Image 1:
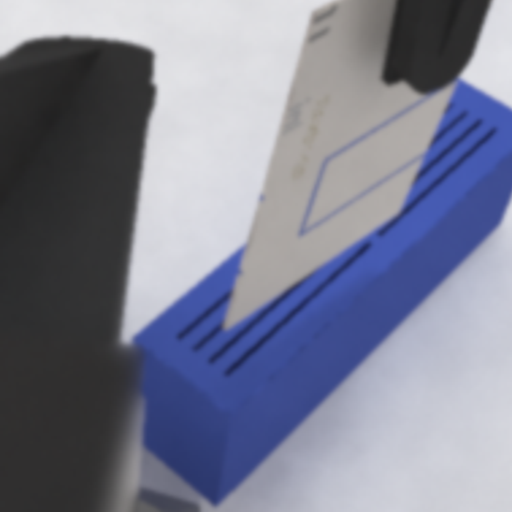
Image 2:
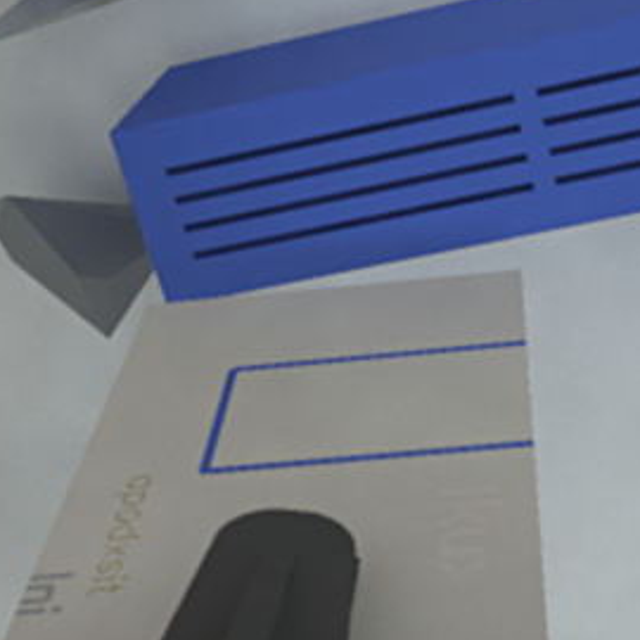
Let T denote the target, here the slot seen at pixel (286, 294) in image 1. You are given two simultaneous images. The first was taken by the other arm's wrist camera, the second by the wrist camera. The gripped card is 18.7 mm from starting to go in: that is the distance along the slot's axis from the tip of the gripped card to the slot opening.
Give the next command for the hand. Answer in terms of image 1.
Tilt the gripped card's rear end 4° left and 2° away from the camera, pivoting on its tip. Twist it 6° counterclockwise, as seen from its rear end. Shift the gripped card 5 mm left and 6 mm away from the camera. Then guide it straight in.
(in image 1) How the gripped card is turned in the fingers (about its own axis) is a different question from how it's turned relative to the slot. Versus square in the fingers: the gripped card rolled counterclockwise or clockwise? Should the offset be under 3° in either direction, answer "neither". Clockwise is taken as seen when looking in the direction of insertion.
counterclockwise
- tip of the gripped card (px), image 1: [315, 268]
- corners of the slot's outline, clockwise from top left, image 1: [209, 358], [351, 232], [355, 235], [214, 362]
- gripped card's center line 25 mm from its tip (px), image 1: [342, 195]
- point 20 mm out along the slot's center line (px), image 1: [297, 238]
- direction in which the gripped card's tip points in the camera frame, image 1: [-0.12, 0.60, 0.79]
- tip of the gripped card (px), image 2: [333, 289]
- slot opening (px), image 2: [352, 193]
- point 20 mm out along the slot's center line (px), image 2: [338, 240]
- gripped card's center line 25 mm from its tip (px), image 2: [315, 382]
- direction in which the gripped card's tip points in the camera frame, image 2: [0.03, -0.47, 0.88]
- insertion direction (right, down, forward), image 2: [0.05, -0.39, 0.92]
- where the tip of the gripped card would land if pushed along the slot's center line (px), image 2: [346, 242]
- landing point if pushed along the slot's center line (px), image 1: [303, 319]
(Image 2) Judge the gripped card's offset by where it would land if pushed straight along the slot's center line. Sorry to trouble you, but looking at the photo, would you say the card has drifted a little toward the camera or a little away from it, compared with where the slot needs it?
away
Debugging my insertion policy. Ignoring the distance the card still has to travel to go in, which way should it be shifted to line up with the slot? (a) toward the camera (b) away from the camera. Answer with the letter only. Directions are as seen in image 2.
a
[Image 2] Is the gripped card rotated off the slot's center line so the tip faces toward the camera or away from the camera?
toward
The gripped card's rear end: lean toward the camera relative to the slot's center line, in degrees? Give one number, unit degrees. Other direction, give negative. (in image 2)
-4
